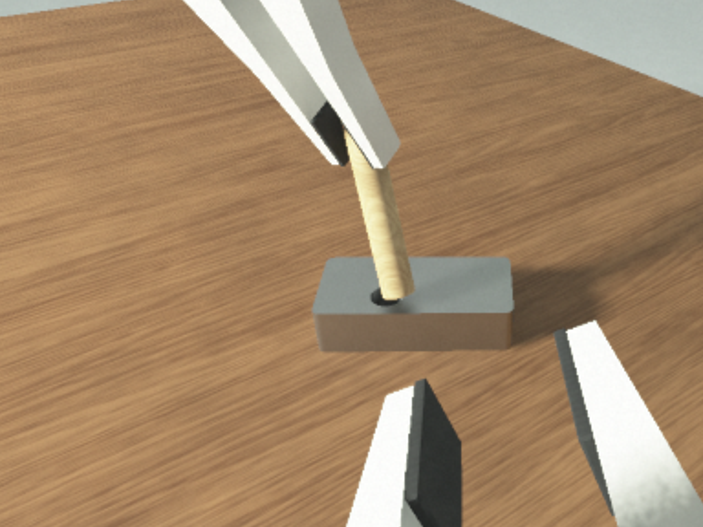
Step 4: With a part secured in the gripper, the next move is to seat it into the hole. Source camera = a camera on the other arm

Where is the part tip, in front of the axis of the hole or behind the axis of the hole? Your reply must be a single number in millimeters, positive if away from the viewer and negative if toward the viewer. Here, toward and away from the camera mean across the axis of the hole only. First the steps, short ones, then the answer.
Tip at (399, 292), hole at (386, 296)
Gap along the axis ≈ 6.6 mm
Pushed straight in, it lands at (399, 303)
Its miss has a component of 8.7 px toward the viewer
Scale that way ≈ 1.28 px/mm
Offset = 8.7 / 1.28 = 6.8 mm
Final answer: -6.8
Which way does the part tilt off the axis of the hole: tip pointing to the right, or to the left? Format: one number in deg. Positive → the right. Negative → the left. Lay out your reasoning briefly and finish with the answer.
Tip at (399, 292)
50 mm back along its center line: (375, 190)
If it were straight, that would be at (391, 201)
The difference has a component of 14.2 px to the left
At about 2.3 px/mm, that's 14.2 / 2.3 = 6.2 mm
Its back end leans asin(6.2 / 50) = 7° that way, so its tip points to the right
Final answer: 7
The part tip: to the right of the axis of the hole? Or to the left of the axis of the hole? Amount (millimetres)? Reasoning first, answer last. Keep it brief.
Tip at (399, 292), hole at (386, 296)
Gap along the axis ≈ 6.6 mm
Pushed straight in, it lands at (399, 303)
Its miss has a component of 12.4 px to the right
Scale that way ≈ 2.1 px/mm
Offset = 12.4 / 2.1 = 5.9 mm
Final answer: 5.9 mm right
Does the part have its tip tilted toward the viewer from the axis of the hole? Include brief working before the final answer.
If it were straight, the part would be seen about 53° from end-on
It's seen about 71° from end-on
Its back end leans 71 - 53 = 18° away from the viewer, so its tip points toward the viewer
Final answer: Yes
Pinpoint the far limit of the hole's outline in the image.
(385, 286)
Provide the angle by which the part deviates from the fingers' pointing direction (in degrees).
31
